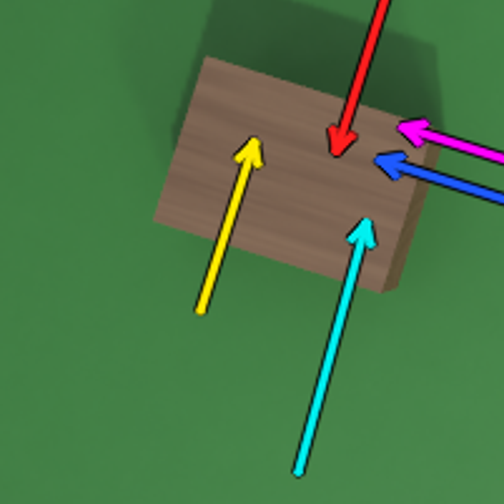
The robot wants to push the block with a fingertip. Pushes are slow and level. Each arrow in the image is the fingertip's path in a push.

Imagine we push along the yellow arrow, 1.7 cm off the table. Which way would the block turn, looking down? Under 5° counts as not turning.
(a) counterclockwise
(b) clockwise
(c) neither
b
